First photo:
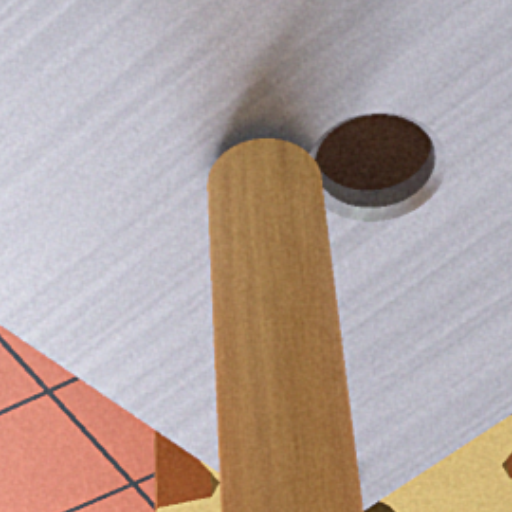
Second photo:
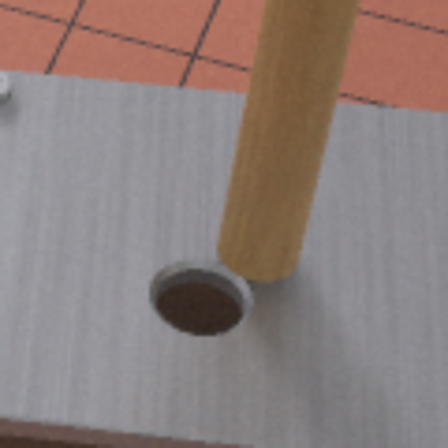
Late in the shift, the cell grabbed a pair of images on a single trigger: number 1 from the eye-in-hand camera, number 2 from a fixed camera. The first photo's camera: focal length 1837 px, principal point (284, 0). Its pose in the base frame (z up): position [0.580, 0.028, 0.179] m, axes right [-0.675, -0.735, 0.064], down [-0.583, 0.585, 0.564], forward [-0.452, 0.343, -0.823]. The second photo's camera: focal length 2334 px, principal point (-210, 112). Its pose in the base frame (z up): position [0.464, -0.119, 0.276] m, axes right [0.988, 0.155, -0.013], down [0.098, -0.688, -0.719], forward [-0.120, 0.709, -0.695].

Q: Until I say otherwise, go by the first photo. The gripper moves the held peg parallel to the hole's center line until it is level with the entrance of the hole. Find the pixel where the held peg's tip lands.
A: (263, 174)
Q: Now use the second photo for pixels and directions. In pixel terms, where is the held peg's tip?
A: (258, 250)
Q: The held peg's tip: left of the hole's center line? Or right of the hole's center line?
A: right
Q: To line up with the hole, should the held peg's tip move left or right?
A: left
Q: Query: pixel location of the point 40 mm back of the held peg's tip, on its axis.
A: (305, 33)
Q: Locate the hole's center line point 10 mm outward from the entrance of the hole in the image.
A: (209, 246)
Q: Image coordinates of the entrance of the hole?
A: (200, 297)
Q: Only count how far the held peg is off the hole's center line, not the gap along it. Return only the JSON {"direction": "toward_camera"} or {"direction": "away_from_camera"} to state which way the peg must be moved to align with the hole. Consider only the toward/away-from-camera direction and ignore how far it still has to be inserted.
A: {"direction": "toward_camera"}
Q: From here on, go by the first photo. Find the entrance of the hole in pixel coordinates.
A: (376, 168)
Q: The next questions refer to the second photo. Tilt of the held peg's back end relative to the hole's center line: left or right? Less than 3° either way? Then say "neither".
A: neither
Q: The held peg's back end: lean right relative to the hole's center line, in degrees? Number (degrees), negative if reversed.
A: 1.1
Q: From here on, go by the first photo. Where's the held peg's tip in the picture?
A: (264, 184)
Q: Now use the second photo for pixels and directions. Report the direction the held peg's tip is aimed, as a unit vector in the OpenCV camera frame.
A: [0.00, 0.71, 0.71]
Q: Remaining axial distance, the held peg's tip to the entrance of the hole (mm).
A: 1 mm
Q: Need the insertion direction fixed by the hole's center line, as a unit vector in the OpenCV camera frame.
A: [0.01, 0.72, 0.69]
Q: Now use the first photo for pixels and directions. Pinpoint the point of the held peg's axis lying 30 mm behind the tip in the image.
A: (283, 412)
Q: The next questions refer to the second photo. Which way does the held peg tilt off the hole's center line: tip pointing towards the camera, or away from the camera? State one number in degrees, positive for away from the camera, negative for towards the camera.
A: 0.7
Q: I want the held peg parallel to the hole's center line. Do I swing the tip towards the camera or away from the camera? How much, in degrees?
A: towards, 0.7°
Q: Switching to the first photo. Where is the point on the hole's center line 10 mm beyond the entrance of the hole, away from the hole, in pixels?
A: (387, 236)
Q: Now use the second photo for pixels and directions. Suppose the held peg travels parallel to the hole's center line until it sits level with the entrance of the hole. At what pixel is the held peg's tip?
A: (256, 257)
